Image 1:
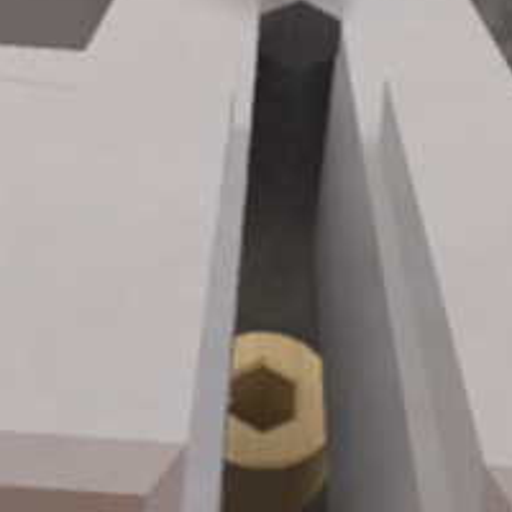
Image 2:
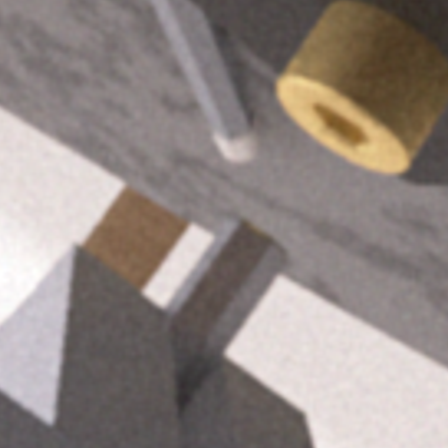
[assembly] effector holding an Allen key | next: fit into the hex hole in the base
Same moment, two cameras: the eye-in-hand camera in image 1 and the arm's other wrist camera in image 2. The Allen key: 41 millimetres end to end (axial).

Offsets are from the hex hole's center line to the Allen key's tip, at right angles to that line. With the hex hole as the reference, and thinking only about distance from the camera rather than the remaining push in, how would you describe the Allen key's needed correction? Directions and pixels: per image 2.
Closer to the camera

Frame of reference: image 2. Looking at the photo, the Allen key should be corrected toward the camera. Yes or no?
Yes
